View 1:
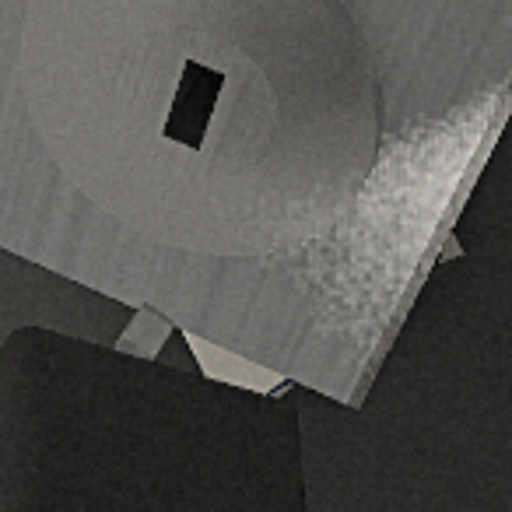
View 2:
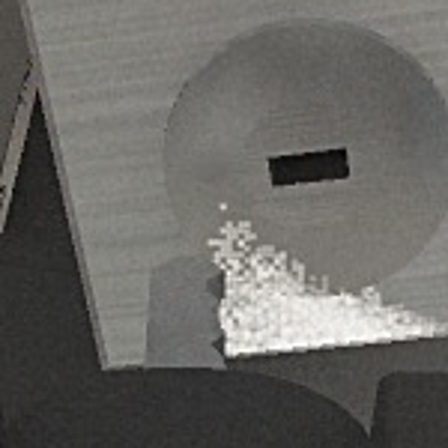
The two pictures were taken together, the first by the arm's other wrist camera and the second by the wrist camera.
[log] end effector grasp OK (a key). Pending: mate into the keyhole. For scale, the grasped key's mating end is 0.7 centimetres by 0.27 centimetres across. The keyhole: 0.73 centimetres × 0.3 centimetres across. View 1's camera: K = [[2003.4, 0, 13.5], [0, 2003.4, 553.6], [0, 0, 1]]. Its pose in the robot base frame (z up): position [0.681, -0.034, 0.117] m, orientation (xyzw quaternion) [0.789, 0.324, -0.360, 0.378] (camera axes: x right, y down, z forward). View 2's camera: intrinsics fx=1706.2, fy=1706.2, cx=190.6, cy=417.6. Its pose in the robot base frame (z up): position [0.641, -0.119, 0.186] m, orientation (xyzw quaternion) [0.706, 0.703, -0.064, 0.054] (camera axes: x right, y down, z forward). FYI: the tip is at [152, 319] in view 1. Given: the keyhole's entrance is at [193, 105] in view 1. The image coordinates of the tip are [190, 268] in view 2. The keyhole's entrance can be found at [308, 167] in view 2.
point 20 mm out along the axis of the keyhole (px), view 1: [91, 275]
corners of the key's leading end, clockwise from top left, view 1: [143, 300], [174, 320], [161, 338], [131, 318]
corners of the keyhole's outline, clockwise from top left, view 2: [267, 157], [346, 147], [350, 177], [272, 187]
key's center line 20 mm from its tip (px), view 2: [188, 379]
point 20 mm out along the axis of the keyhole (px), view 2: [301, 263]
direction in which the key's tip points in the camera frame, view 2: [0.01, -0.52, 0.86]
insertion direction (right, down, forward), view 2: [0.09, -0.52, 0.85]
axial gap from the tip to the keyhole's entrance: 10.7 mm
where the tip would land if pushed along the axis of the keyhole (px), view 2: [200, 218]
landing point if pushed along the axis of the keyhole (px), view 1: [201, 232]
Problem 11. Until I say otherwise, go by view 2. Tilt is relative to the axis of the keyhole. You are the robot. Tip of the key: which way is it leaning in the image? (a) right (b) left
b
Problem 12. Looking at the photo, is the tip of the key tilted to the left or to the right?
To the left.
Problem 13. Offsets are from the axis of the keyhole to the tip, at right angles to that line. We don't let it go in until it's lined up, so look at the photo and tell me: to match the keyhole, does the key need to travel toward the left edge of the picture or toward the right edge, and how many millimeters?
Toward the right edge, 9.4 mm
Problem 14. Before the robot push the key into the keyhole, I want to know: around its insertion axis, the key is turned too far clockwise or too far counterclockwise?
Too far clockwise
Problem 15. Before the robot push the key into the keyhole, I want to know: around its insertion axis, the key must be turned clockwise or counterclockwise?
Counterclockwise
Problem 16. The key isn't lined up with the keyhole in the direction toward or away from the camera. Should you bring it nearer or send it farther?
Nearer
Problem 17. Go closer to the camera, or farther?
Closer.
